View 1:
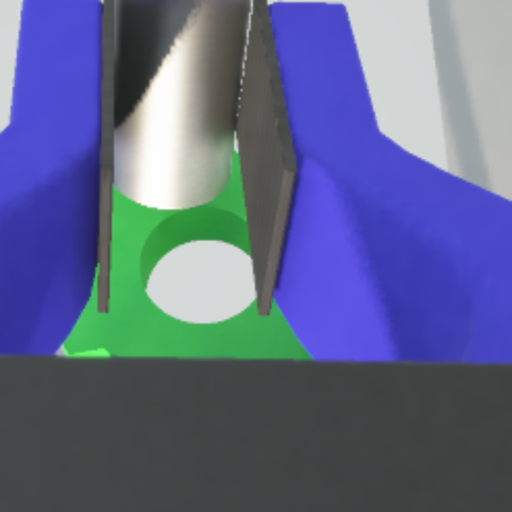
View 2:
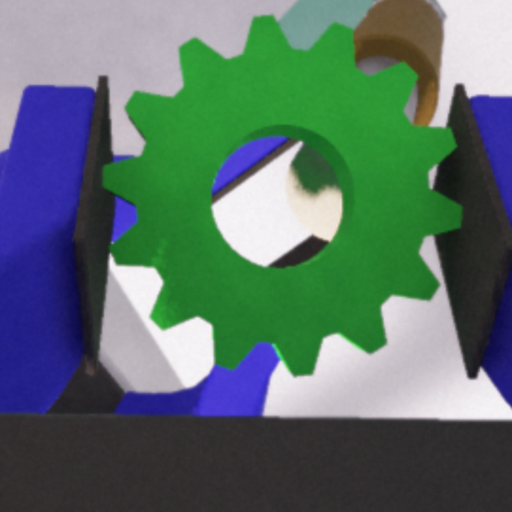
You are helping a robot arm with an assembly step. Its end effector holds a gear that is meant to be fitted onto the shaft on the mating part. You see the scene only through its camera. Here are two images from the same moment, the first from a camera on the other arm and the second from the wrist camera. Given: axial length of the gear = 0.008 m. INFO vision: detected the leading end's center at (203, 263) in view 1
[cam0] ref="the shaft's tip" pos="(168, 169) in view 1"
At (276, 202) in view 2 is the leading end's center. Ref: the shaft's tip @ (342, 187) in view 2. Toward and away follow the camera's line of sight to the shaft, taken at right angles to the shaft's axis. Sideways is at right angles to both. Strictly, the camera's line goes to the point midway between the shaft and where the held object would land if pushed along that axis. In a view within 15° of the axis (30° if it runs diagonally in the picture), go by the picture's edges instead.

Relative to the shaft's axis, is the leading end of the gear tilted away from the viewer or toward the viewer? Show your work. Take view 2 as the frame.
Leading end at (276, 202)
10 mm back along its center line: (285, 194)
If it were straight, that would be at (258, 234)
The difference has a component of 44.7 px toward the viewer
At about 11.05 px/mm, that's 44.7 / 11.05 = 4.0 mm
Its tail end leans asin(4.0 / 10) = 24° that way, so its leading end points away from the viewer
So: away
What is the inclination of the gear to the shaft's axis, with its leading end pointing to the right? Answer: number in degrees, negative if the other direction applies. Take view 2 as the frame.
-4
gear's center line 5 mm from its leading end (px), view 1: (204, 283)
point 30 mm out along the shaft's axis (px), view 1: (153, 378)
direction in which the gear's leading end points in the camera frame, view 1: [-0.11, -0.44, -0.89]
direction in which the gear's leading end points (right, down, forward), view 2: [-0.03, -0.01, 1.00]
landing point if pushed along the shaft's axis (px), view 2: (290, 180)
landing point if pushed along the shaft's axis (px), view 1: (210, 196)
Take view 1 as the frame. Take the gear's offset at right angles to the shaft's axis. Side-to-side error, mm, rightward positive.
4.1 mm
